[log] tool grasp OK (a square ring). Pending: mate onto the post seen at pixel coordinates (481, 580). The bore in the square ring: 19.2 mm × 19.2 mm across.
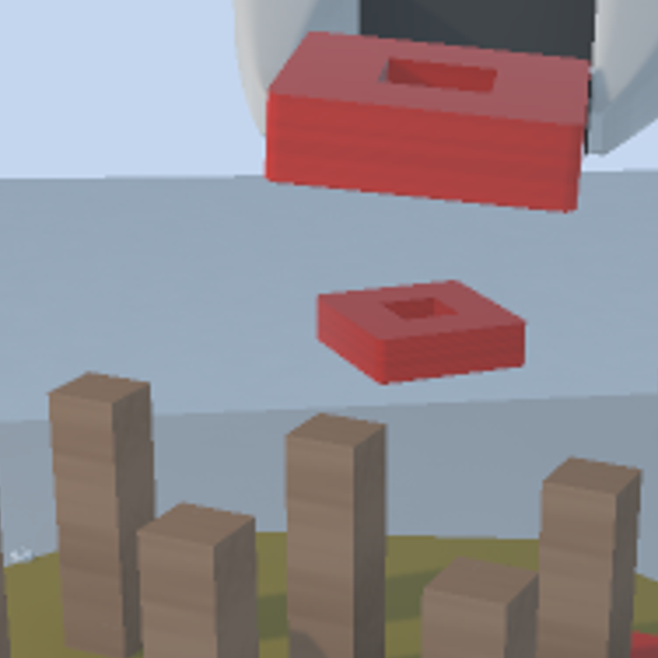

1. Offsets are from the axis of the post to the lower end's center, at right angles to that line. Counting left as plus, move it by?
-9.9 mm

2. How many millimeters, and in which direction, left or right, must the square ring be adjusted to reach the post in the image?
9.9 mm, right

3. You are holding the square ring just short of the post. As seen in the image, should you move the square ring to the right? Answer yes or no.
Yes

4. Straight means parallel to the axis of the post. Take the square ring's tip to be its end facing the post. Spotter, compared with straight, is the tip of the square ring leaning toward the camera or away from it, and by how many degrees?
Away from the camera, 2°

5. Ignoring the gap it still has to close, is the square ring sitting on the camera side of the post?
No

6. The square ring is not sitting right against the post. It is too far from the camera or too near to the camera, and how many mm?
Too far from the camera, by 42.4 mm.

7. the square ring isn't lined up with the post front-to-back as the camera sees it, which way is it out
back, away from the camera

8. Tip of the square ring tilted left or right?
Left

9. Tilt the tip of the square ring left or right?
Right
